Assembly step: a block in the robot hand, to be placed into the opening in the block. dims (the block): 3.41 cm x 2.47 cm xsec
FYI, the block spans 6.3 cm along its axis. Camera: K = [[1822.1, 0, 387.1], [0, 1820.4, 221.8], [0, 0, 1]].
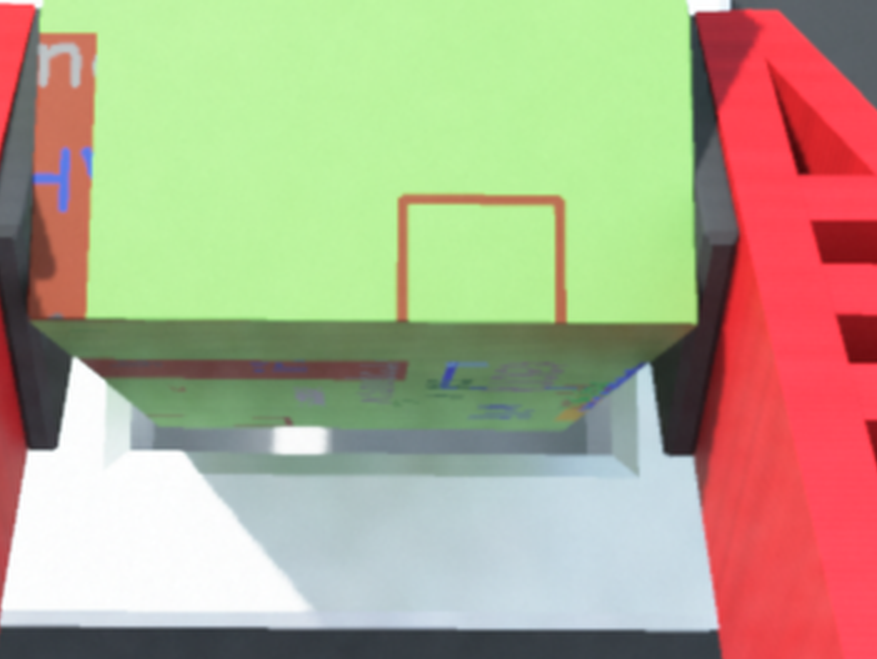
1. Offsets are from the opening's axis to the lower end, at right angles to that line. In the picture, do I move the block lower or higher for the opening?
Move it higher in the picture.

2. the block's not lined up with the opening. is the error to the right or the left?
to the left
